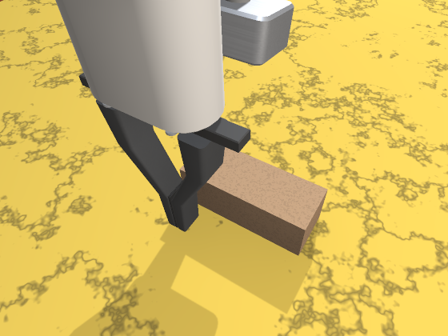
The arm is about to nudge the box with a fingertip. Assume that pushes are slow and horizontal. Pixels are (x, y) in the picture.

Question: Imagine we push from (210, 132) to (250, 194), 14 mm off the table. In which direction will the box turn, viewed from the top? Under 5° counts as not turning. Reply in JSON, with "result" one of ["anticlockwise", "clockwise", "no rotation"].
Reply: {"result": "anticlockwise"}
